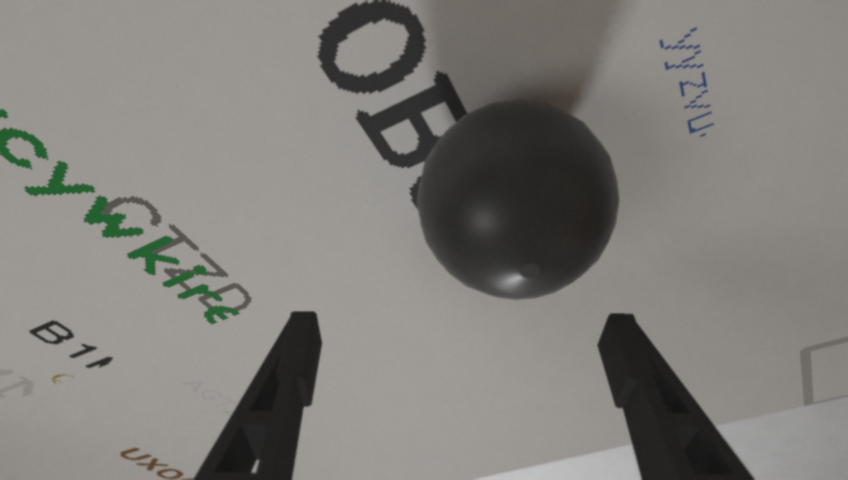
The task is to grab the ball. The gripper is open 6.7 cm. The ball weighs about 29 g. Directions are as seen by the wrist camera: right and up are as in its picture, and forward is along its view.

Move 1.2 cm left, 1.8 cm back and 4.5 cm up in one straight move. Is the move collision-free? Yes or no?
No

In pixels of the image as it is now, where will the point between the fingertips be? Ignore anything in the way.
(410, 120)

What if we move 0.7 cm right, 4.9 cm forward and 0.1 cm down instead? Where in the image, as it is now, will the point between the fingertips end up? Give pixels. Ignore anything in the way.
(472, 307)

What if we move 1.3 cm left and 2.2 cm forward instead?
(408, 315)

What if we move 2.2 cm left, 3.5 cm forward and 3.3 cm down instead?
(379, 416)

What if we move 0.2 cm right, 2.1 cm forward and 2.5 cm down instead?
(464, 404)

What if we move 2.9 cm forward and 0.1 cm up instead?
(454, 309)
